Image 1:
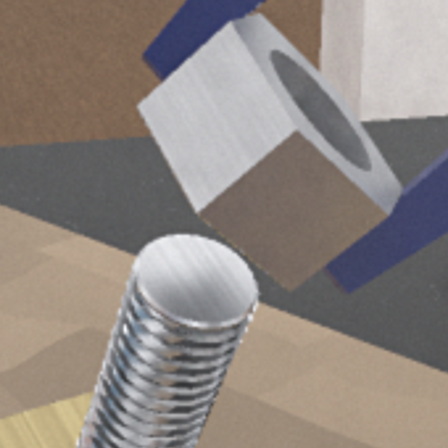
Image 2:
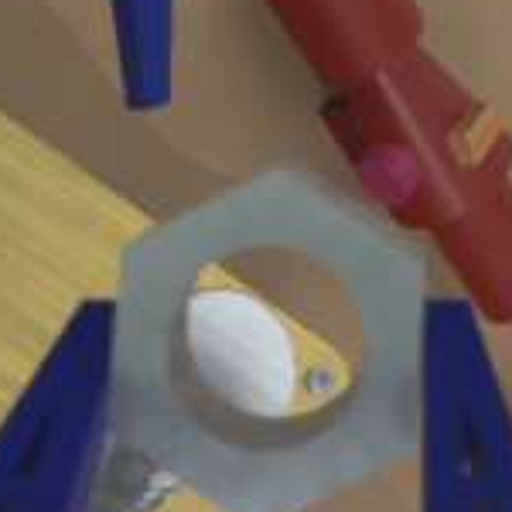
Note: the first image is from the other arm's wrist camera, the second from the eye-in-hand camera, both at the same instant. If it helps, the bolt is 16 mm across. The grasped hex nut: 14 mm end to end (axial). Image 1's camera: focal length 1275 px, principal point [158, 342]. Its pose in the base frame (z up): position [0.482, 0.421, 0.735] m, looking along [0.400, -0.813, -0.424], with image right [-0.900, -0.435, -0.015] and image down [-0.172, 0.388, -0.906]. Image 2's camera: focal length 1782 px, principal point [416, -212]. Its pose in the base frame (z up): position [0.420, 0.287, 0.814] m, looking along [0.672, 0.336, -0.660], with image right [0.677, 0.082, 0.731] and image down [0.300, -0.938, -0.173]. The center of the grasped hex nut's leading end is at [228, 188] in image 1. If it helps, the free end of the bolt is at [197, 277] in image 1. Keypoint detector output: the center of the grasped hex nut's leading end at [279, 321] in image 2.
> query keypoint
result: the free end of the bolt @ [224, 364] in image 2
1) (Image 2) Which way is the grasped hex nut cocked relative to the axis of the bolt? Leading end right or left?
Right

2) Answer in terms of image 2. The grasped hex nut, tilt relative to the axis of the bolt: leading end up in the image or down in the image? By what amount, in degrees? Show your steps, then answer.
Leading end at [279, 321]
10 mm back along its center line: [270, 340]
If it were straight, that would be at [319, 290]
The difference has a component of 50.0 px down in the image
At about 11.63 px/mm, that's 50.0 / 11.63 = 4.3 mm
Its tail end leans asin(4.3 / 10) = 25° that way, so its leading end points up in the image
Answer: Up, 25 deg
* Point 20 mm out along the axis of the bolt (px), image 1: [243, 152]
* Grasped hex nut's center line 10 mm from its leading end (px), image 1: [296, 131]
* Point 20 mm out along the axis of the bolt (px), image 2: [298, 308]
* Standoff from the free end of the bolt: 14.7 mm
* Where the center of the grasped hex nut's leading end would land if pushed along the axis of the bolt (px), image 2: [226, 362]
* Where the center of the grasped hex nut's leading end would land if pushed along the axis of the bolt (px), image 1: [195, 278]

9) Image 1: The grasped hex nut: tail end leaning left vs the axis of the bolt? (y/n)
No

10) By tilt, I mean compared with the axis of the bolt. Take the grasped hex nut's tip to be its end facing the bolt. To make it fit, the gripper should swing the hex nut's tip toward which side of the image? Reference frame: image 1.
Right
